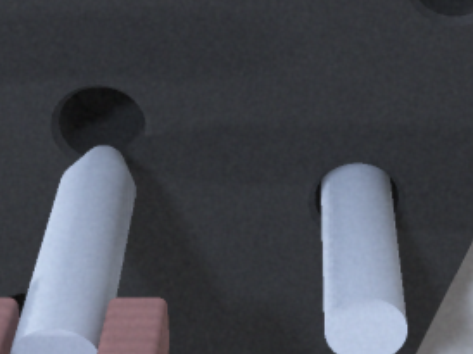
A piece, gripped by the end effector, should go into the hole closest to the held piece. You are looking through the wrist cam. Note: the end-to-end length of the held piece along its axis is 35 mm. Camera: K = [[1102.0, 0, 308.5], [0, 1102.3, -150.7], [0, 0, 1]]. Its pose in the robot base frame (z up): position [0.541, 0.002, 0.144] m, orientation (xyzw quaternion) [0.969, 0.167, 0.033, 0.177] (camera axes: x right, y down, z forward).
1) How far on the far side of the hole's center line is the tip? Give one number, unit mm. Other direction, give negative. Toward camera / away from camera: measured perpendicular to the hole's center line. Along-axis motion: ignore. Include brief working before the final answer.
Tip at [104, 161], hole at [101, 128]
Gap along the axis ≈ 1.5 mm
Pushed straight in, it lands at [106, 155]
Its miss has a component of 24.9 px to the far side
Scale that way ≈ 6.02 px/mm
Offset = 24.9 / 6.02 = 4.1 mm
Final answer: +4.1
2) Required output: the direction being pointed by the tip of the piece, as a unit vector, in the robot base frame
[-0.02, 0.00, -1.00]
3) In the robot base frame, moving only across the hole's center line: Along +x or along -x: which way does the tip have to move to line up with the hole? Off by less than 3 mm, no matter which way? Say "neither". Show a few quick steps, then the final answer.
Move right ≈ -1.7 mm, along [1.00, 0.05, 0.00]
Move to the far side ≈ -4.1 mm, along [0.05, -1.00, 0.00]
x: -1.7 × 1.0 + -4.1 × 0.05 = -1.9 mm
Final answer: neither
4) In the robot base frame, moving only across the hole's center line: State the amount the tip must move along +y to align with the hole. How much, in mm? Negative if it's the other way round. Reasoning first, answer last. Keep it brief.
Move right ≈ -1.7 mm, along [1.00, 0.05, 0.00]
Move to the far side ≈ -4.1 mm, along [0.05, -1.00, 0.00]
y: -1.7 × 0.05 + -4.1 × -1.0 = 4.0 mm
Final answer: +4.0
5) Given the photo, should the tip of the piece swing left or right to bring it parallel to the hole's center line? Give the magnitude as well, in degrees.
1° right
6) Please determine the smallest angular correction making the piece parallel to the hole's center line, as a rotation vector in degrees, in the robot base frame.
[0, -1, 0]
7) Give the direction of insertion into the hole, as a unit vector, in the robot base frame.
[0.00, 0.00, -1.00]
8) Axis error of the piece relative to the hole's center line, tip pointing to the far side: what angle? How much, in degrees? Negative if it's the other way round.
0
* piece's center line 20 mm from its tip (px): [79, 264]
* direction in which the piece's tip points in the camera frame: [-0.02, -0.36, 0.93]
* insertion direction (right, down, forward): [-0.01, -0.35, 0.94]
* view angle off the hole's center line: 36°
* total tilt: 1°
